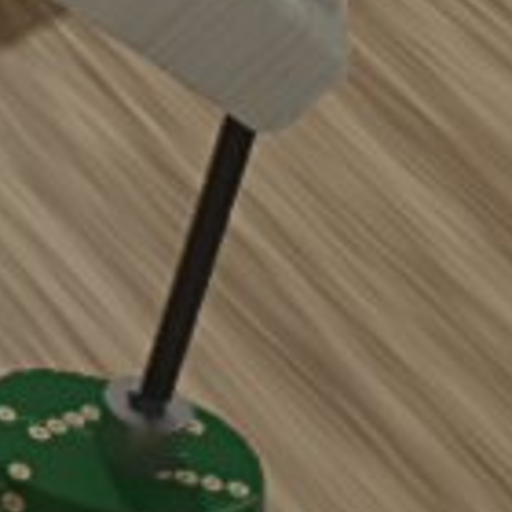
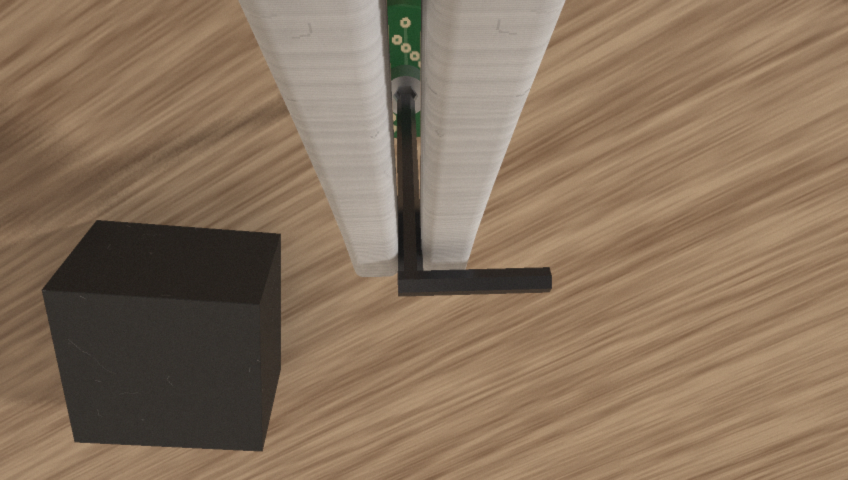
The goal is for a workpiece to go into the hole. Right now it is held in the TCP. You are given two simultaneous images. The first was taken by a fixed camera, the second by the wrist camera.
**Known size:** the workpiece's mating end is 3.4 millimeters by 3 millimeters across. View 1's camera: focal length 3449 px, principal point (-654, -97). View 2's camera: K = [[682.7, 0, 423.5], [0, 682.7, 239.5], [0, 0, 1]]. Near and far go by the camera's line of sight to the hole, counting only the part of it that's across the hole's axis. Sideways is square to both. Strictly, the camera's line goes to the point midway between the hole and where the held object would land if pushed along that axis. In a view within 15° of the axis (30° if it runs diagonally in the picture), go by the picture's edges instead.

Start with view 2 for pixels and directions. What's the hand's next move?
It's lined up and straight, so slide it straight in.
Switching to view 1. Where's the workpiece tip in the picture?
(154, 393)
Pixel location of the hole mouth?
(148, 403)
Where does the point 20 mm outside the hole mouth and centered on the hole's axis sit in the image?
(202, 232)
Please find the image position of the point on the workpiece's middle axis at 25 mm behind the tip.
(223, 177)
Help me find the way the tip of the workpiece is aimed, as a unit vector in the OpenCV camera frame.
[-0.13, 0.85, 0.50]
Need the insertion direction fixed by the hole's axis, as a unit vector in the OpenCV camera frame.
[-0.13, 0.85, 0.50]
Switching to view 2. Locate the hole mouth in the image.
(405, 96)
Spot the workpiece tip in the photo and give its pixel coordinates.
(405, 100)
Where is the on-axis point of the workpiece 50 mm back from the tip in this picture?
(410, 271)
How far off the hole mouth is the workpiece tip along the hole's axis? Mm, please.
1.2 mm
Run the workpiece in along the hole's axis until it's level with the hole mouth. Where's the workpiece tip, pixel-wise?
(405, 97)
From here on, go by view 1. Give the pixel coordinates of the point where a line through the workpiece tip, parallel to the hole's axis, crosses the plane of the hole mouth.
(151, 404)
